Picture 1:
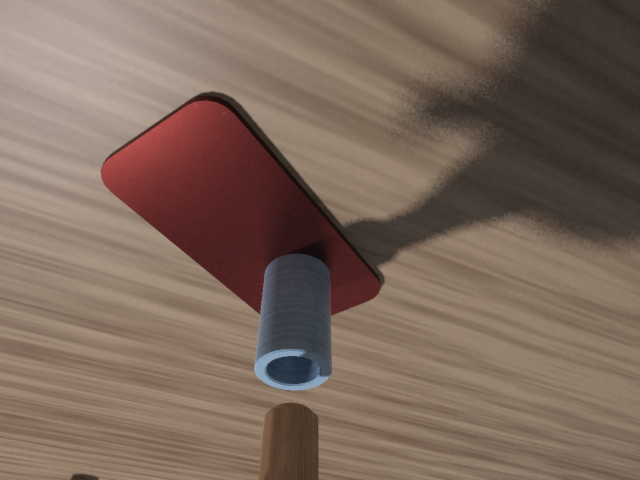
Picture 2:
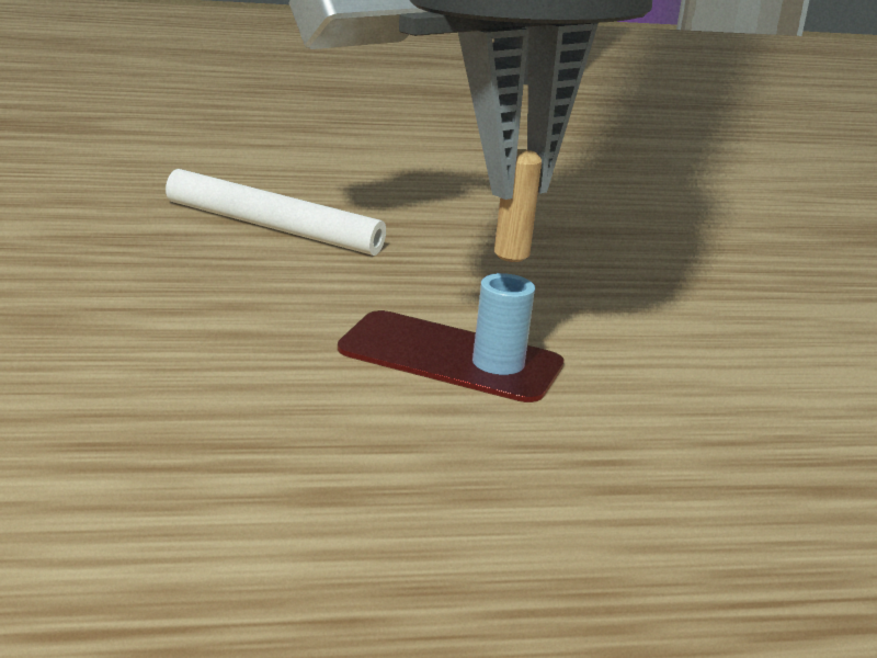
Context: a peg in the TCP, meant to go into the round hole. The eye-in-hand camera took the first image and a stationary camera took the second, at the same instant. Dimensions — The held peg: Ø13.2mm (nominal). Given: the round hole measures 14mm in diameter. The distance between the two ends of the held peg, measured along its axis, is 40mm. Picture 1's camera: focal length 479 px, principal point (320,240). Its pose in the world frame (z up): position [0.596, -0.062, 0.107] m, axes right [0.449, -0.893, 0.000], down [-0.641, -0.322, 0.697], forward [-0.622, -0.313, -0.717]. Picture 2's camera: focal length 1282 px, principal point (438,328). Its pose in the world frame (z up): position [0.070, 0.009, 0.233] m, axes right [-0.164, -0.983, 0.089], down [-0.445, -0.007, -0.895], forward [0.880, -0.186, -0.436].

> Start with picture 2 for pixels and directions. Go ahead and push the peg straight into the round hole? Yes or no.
Yes. It's lined up and straight, so guide it straight in.
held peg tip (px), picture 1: (291,411)
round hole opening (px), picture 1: (293,371)
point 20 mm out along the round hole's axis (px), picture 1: (289,450)
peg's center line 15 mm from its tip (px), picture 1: (288,476)
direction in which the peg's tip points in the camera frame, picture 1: [0.00, -0.69, 0.72]
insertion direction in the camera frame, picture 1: [0.00, -0.70, 0.72]
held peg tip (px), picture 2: (511,257)
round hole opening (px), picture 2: (508,284)
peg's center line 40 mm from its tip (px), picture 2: (523,153)
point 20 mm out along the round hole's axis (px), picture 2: (514,234)
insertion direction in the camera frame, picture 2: [-0.09, 0.90, 0.44]
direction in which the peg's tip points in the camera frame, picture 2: [-0.09, 0.90, 0.43]
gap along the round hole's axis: 10.9 mm
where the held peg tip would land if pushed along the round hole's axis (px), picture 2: (508,284)
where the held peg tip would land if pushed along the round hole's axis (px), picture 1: (293,371)
